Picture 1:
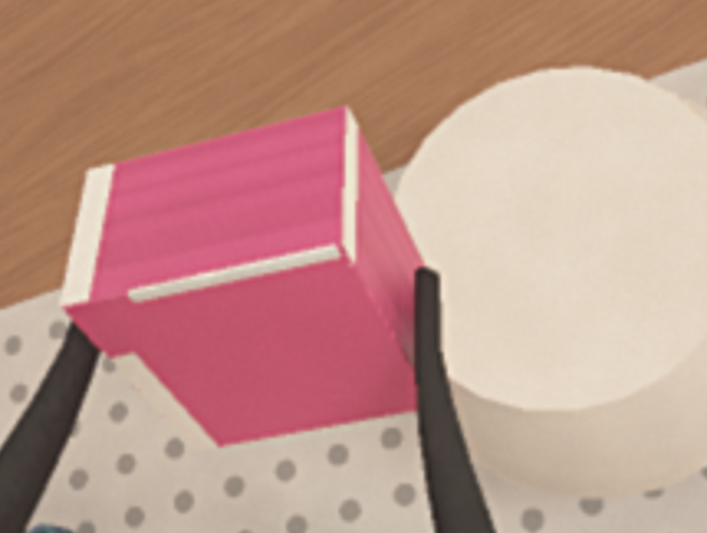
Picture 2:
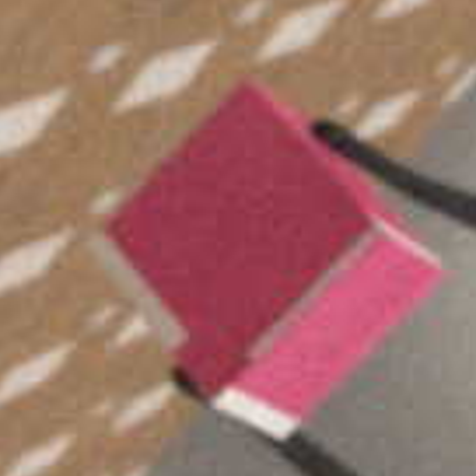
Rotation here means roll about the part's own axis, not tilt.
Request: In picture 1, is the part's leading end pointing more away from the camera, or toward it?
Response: Away
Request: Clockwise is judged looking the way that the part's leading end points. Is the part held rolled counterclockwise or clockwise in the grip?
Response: Counterclockwise
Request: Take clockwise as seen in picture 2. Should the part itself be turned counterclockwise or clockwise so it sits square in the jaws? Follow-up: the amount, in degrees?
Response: 18° counterclockwise
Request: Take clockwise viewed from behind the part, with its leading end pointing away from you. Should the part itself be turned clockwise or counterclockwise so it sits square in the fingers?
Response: Clockwise
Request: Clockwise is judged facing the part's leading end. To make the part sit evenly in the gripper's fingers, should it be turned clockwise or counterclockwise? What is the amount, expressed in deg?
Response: 18° counterclockwise
